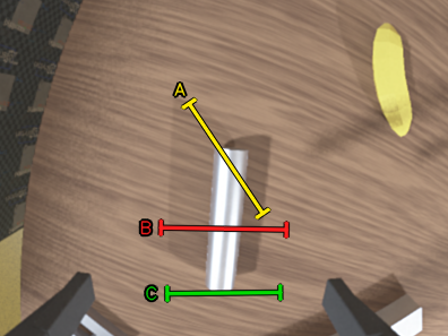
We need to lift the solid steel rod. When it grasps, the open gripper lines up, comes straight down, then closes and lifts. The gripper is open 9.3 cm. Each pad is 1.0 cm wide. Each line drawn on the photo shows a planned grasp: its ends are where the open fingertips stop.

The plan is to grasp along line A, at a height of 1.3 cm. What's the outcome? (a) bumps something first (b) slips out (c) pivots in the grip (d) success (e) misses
b
